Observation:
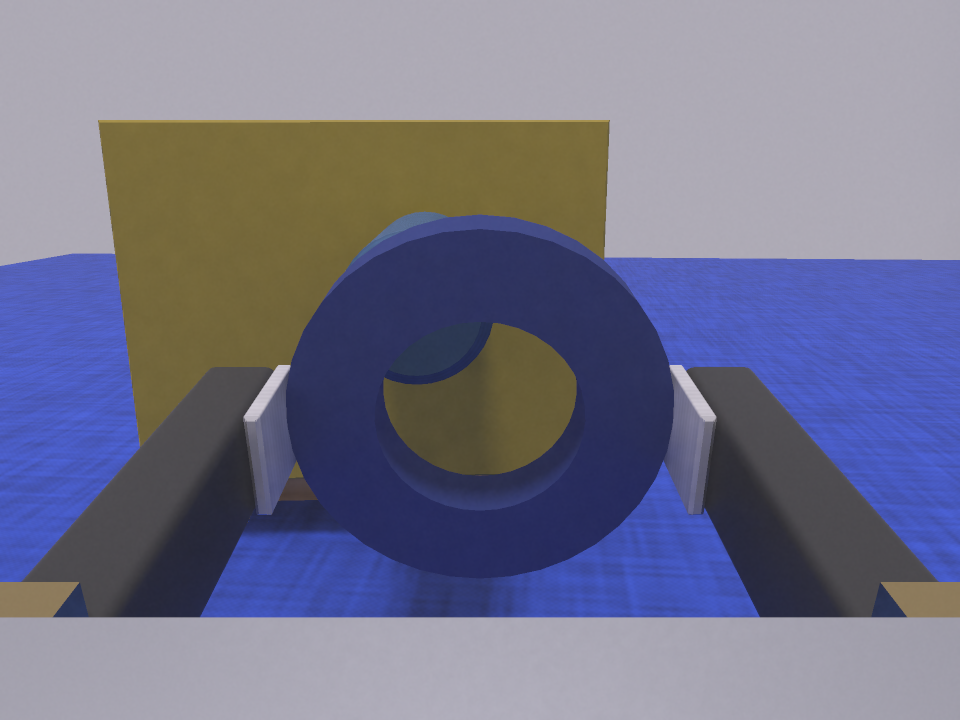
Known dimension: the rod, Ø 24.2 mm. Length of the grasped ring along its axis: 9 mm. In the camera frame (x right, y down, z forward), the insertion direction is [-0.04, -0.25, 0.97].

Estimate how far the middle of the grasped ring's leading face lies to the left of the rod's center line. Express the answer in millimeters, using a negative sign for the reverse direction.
-9
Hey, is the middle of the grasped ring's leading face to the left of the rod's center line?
no
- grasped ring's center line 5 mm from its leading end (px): [480, 407]
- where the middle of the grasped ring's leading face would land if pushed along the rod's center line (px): [478, 378]
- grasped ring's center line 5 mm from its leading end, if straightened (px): [481, 402]
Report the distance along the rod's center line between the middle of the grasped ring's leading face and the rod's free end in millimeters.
Hard to tell when looking along the axis: roughly 0 to 12 mm. A side view would settle it.
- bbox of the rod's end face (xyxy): [348, 245, 481, 375]
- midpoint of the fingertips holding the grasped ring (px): [480, 408]
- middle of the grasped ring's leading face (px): [480, 392]
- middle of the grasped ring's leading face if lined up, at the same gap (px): [413, 321]
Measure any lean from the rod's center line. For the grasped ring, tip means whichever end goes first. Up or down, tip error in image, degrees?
Up 8°
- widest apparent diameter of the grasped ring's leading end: 356 px
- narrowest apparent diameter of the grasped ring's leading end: 323 px
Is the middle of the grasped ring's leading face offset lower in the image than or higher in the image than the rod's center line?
lower
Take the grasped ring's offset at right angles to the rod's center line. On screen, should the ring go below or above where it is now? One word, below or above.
above
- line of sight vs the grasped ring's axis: 25°
